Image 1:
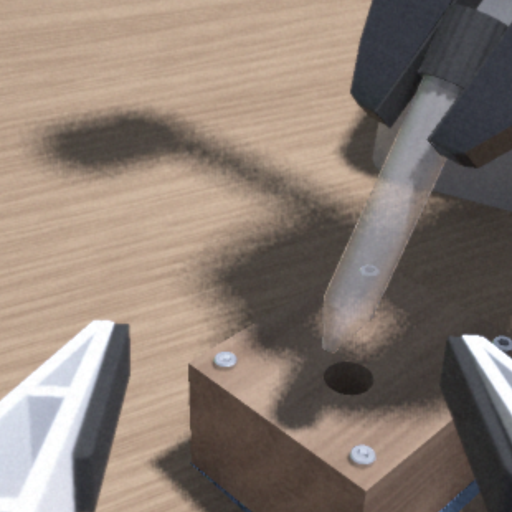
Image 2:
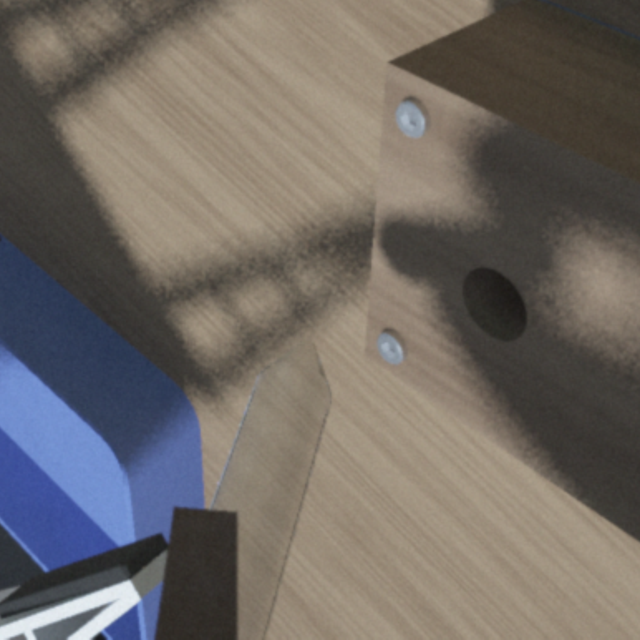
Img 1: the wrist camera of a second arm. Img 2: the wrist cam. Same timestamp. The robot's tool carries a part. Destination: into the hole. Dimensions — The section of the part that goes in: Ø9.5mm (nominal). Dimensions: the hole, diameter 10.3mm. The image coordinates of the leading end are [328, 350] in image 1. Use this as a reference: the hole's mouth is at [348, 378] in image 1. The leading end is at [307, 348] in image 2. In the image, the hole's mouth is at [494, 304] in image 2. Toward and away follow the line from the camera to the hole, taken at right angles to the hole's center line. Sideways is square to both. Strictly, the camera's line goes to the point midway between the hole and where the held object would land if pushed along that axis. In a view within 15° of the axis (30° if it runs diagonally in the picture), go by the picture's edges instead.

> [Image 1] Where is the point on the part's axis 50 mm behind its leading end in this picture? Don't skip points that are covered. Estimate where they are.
[449, 87]
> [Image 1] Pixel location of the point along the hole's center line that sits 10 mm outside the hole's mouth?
[353, 340]
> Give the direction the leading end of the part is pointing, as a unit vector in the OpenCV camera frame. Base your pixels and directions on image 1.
[-0.40, 0.90, 0.19]
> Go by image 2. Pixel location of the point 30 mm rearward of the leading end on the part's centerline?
[250, 527]
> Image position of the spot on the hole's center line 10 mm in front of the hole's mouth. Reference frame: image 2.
[443, 339]
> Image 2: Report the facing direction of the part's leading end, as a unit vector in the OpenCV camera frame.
[0.19, -0.48, 0.85]
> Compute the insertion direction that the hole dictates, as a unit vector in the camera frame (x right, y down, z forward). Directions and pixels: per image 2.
[0.70, -0.34, 0.62]
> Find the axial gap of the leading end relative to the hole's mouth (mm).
19 mm
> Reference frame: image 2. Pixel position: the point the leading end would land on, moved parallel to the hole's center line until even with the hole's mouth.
[407, 285]
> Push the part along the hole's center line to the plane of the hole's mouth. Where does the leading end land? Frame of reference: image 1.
[321, 424]
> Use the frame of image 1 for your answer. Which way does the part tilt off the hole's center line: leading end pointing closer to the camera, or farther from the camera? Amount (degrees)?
closer, 29°
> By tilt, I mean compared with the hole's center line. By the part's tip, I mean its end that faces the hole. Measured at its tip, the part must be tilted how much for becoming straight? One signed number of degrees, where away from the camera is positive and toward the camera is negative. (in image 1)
+29°
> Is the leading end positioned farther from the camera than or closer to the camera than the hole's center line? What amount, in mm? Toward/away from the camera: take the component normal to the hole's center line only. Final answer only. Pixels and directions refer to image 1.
closer, 14 mm
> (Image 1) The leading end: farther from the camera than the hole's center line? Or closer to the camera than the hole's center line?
closer
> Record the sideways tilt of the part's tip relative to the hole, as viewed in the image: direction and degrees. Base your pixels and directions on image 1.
Left, 19°
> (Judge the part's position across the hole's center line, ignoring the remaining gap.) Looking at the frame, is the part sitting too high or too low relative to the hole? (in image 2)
Too high
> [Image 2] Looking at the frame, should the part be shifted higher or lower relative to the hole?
Lower
